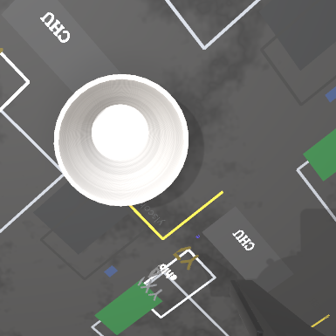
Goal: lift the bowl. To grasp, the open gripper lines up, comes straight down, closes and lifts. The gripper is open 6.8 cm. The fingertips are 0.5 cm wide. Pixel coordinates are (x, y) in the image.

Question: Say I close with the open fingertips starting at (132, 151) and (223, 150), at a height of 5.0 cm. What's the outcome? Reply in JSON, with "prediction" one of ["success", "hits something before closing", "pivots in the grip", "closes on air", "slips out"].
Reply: {"prediction": "closes on air"}
